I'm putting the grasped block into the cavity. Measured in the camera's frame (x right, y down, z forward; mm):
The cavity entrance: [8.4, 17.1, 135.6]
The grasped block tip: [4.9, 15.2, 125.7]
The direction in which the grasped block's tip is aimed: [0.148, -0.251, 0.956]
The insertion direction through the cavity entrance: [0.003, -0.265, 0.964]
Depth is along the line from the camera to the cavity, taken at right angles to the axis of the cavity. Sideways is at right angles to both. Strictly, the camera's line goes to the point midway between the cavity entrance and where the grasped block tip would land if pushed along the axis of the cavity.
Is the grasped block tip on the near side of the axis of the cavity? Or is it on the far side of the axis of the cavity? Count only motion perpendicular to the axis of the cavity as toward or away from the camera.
Near side

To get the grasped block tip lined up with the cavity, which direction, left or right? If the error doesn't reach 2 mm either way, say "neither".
Right

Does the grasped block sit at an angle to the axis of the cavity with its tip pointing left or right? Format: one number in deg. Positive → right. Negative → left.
8

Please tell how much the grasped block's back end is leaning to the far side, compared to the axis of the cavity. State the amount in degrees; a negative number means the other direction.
-2
